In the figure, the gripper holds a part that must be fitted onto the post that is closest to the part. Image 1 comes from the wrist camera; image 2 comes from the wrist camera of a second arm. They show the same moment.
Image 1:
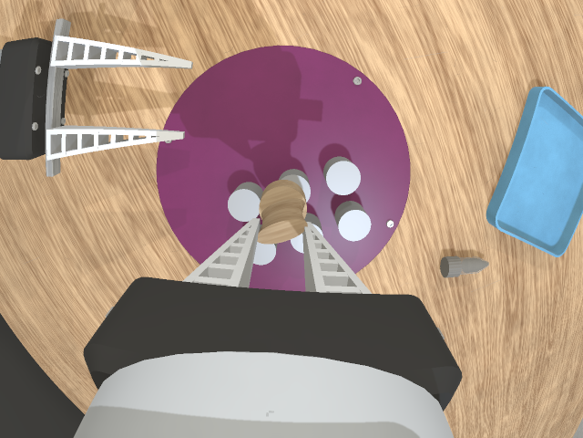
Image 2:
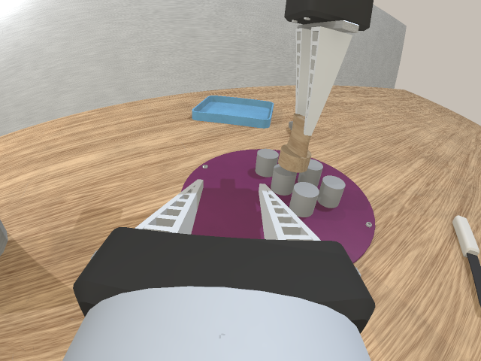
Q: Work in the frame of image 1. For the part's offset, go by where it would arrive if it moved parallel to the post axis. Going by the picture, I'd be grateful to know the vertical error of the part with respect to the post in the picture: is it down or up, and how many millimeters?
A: Down, 4 mm

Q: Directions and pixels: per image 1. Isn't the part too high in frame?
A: No

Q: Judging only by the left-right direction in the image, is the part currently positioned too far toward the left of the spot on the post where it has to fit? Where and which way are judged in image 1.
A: Yes

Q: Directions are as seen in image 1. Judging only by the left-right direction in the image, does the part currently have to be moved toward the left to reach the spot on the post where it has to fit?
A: No

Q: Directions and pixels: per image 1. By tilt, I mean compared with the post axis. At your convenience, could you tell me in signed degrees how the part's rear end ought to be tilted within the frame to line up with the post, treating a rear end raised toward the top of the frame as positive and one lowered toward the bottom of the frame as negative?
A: +4°
